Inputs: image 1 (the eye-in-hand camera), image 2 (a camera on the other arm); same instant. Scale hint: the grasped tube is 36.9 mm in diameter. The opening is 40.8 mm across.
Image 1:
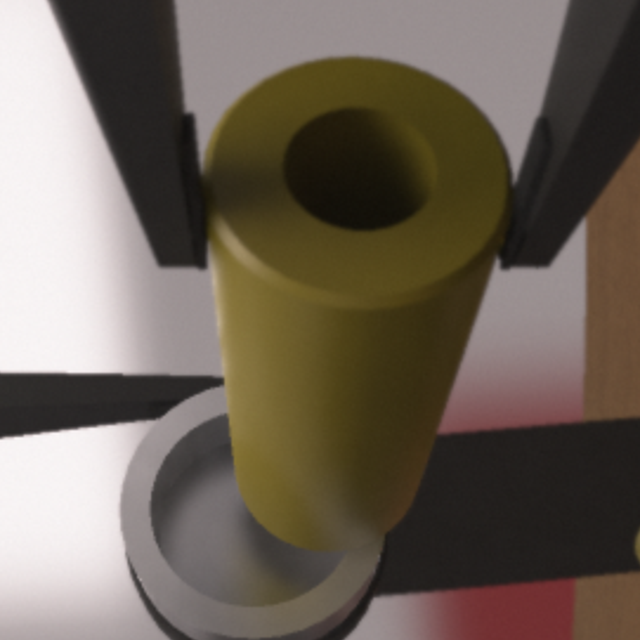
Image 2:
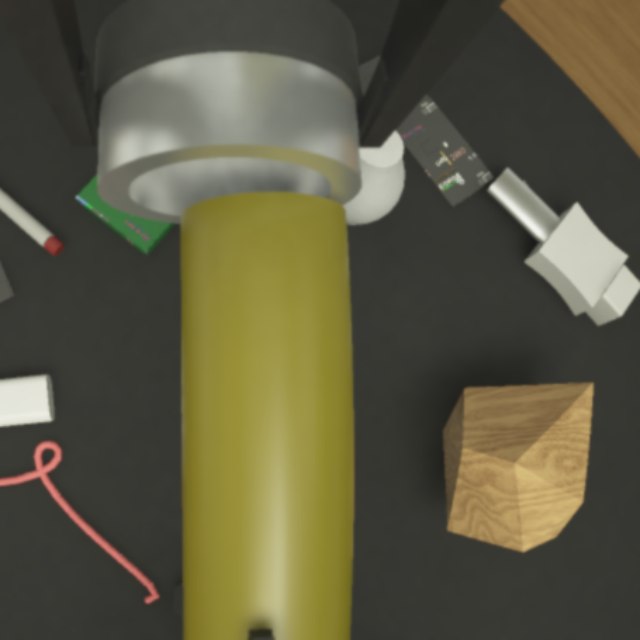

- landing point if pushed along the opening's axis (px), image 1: (327, 463)
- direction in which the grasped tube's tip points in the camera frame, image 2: [-0.01, -0.99, 0.14]
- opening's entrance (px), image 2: (229, 192)

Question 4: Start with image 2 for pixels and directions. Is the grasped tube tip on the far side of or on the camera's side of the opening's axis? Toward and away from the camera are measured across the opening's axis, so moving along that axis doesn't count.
far side

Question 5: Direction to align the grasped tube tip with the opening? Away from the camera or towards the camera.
towards
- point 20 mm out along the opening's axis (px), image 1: (250, 470)
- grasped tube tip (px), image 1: (328, 462)

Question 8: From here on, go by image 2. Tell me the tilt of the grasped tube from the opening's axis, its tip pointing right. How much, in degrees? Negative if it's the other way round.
0
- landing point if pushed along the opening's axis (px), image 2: (263, 212)
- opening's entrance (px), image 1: (253, 505)
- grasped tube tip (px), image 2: (263, 216)
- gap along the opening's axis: 1 mm

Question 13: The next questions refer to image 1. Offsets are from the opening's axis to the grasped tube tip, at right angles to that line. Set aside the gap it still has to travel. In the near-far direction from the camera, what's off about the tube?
It's too far from the camera.

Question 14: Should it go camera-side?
Yes.
